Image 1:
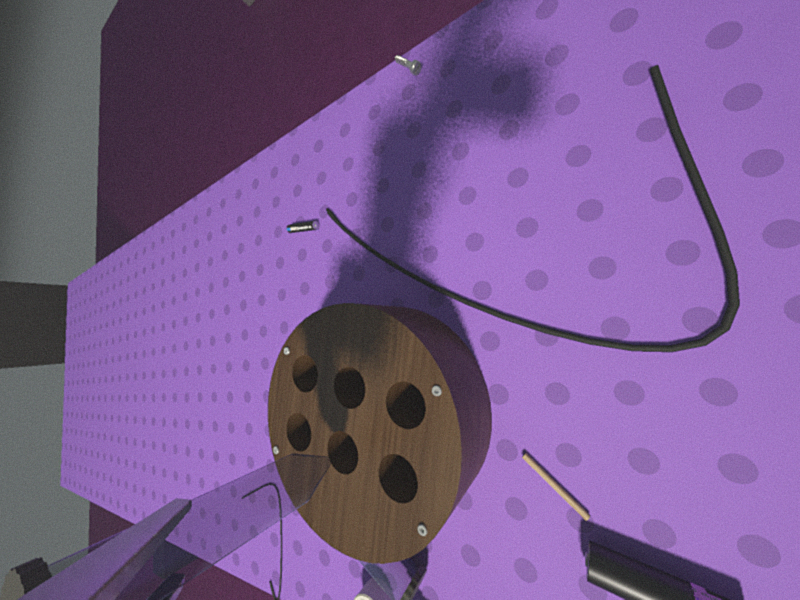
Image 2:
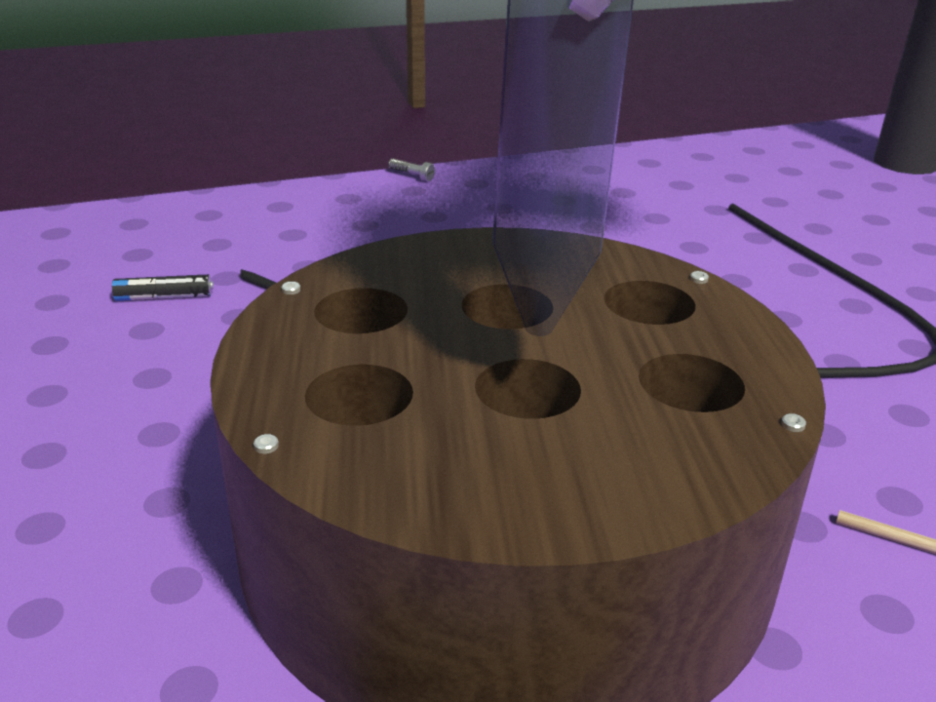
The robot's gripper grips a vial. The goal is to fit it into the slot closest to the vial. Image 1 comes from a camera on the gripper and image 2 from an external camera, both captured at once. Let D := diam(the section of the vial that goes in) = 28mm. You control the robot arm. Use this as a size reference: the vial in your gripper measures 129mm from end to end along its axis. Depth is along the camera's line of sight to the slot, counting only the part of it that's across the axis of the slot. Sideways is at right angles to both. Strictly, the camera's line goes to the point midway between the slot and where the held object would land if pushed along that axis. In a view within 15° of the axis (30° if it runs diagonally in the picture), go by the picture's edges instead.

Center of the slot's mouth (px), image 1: [342, 452]
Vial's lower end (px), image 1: [326, 461]
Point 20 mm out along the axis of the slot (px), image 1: [321, 464]
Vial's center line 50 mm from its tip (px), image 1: [258, 499]
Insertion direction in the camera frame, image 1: [0.52, 0.06, 0.85]
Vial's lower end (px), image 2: [538, 329]
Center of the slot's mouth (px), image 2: [527, 387]
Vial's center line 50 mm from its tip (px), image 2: [555, 150]
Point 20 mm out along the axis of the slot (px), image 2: [531, 325]
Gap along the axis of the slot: 0.018 m
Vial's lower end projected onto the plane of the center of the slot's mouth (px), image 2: [535, 384]
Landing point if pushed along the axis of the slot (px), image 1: [344, 451]

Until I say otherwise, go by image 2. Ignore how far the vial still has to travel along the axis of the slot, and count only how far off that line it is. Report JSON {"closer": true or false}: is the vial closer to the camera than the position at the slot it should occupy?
{"closer": false}

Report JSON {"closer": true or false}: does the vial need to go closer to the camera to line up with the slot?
{"closer": true}

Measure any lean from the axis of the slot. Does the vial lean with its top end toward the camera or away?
away

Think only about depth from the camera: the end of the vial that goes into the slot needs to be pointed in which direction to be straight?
Away from the camera

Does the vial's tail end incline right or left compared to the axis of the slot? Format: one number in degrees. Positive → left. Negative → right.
-1.4

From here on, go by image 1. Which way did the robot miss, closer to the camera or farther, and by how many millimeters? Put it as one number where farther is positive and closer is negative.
-3 mm

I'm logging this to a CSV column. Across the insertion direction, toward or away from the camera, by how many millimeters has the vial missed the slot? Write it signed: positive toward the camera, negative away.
3
